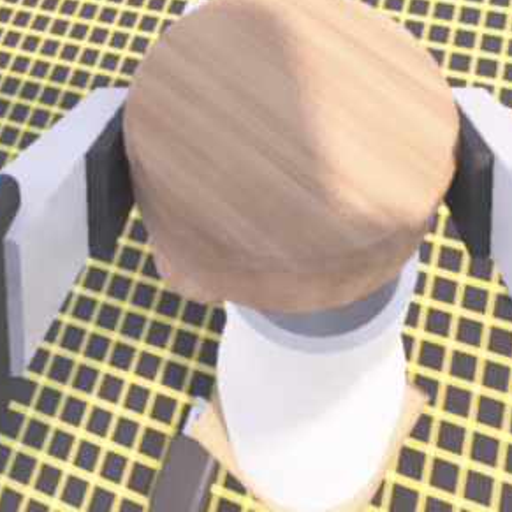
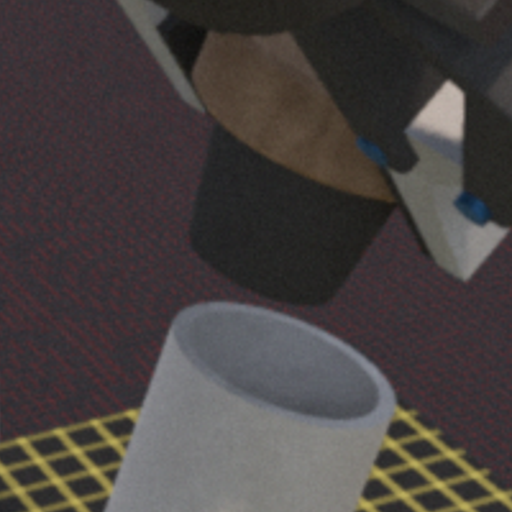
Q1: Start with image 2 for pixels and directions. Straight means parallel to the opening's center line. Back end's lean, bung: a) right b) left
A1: a
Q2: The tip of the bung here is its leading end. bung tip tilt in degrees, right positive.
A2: -3
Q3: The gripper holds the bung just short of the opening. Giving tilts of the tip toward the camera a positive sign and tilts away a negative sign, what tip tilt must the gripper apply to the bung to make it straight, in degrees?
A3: +2°
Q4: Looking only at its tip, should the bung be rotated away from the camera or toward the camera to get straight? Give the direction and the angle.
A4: Toward the camera, 2°
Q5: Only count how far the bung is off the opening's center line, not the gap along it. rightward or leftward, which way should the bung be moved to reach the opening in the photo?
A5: rightward
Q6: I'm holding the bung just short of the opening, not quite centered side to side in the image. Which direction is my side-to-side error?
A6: Leftward.
